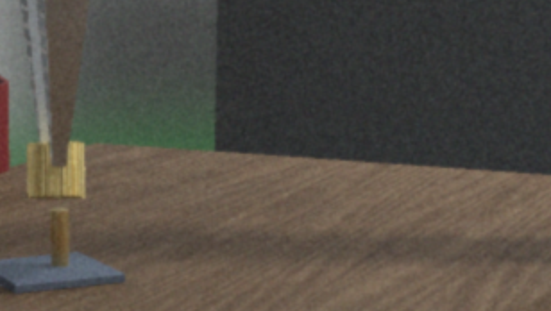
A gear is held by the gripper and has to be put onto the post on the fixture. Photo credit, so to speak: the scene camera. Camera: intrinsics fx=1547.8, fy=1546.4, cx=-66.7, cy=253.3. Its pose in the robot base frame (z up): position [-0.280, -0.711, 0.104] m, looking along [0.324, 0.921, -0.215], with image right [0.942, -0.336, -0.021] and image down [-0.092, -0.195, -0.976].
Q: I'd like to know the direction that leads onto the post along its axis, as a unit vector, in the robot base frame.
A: [0.00, 0.00, -1.00]

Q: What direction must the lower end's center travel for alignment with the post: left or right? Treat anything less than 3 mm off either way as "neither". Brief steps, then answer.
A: Lower end at (56, 197), post at (59, 209)
Gap along the axis ≈ 5.0 mm
Pushed straight on, it lands at (56, 209)
Its miss has a component of 3.2 px left
Scale that way ≈ 2.55 px/mm
Offset = 3.2 / 2.55 = 1.3 mm
=> neither

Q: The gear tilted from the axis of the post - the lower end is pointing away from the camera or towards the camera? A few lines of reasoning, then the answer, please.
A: If it were straight, the gear would be seen about 80° from end-on
It's seen about 94° from end-on
Its top leans 94 - 80 = 14° away from the camera, so its lower end points towards the camera
=> towards

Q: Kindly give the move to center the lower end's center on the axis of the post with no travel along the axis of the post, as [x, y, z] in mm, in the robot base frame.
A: [1.2, -0.3, 0.0]

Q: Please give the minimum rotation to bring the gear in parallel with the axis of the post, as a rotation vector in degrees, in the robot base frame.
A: [13, -5, 0]

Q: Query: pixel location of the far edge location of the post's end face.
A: (59, 208)

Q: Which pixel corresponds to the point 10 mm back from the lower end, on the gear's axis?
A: (55, 172)

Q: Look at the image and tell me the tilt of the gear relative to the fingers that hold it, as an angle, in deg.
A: 14°

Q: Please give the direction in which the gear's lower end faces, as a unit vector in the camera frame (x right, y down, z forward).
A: [0.01, 1.00, -0.03]

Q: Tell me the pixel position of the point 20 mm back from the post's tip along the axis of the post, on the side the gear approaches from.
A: (59, 159)

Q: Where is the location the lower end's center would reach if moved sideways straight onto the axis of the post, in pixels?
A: (59, 197)
